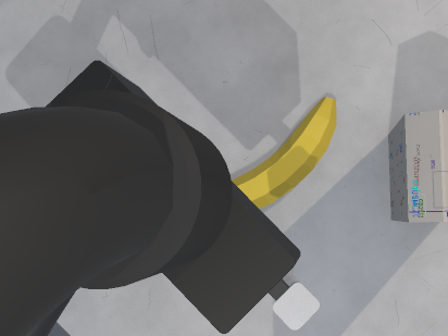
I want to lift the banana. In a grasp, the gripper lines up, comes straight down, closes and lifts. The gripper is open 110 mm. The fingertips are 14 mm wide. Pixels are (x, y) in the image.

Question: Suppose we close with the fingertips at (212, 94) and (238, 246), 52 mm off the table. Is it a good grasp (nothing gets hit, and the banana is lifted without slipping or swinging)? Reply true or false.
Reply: false
